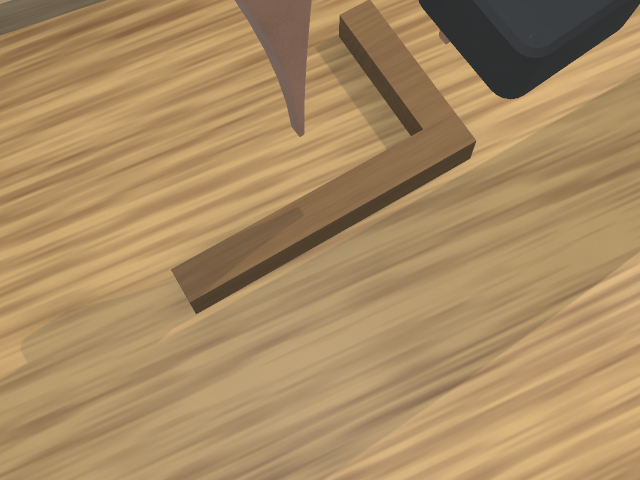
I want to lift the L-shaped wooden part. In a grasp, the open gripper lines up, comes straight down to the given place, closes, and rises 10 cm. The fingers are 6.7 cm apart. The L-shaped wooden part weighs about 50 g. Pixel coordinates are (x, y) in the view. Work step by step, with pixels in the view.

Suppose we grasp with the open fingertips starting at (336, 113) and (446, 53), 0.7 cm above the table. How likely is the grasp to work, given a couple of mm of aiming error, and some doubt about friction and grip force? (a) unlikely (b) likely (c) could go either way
Way in: clear.
The fingers overlap it by 1.3 cm from their tips.
Width at the pads: 1.7 cm
Once gripped, the pads press on it head-on.
Weight: about 50 g
Center of mass: (350, 163), 5.4 cm horizontally from the middle of where it's gripped
The pads can hold that.
Answer: b
